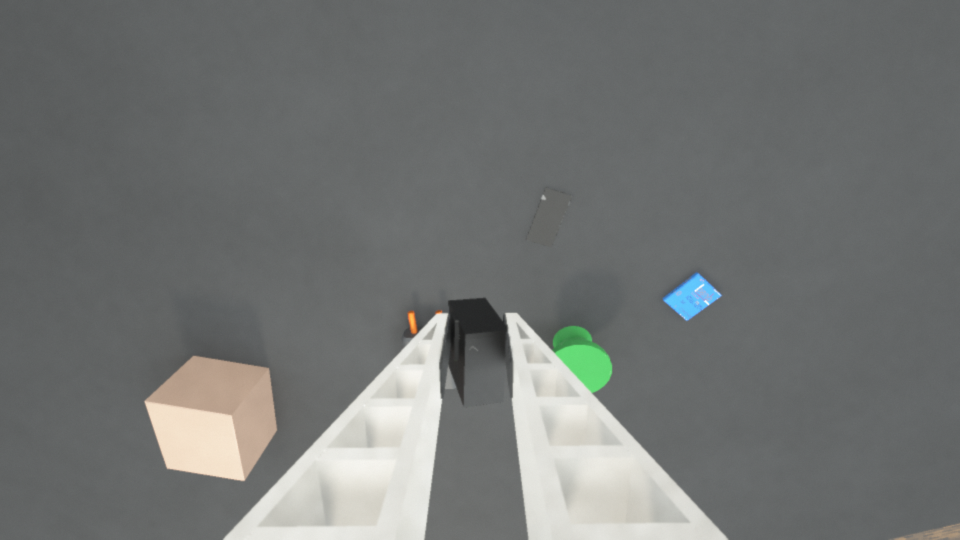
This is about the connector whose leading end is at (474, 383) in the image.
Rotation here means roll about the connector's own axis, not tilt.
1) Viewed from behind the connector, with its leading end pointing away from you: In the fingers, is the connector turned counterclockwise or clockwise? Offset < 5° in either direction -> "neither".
Counterclockwise

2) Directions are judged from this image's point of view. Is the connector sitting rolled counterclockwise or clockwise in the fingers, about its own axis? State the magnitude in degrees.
15° counterclockwise

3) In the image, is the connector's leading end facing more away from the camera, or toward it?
Away

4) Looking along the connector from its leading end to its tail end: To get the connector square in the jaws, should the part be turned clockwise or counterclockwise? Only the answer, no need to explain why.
Counterclockwise

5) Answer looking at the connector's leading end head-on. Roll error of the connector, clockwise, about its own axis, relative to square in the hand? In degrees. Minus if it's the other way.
15
